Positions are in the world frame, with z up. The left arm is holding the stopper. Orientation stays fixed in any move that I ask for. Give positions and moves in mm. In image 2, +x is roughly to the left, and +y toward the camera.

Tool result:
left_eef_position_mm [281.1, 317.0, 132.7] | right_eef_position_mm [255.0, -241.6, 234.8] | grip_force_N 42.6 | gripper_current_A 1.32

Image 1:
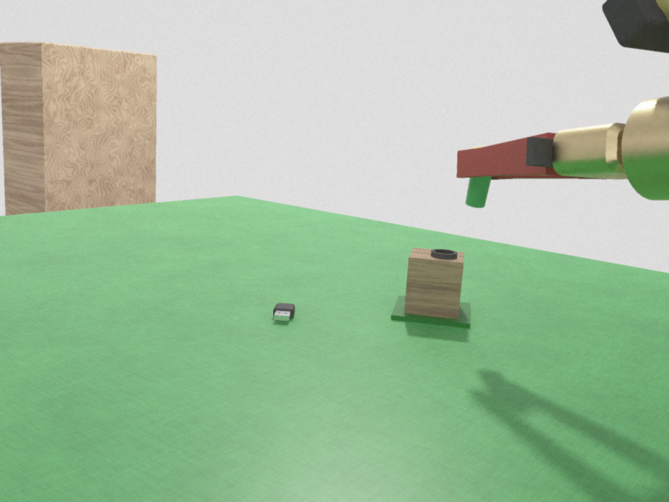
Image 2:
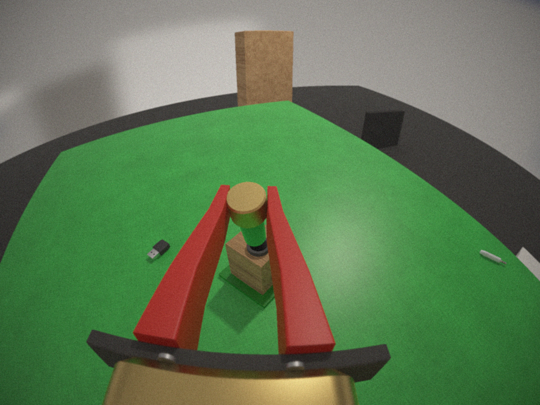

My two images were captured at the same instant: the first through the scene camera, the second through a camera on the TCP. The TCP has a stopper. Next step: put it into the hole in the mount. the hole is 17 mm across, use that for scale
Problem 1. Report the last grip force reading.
42.6 N
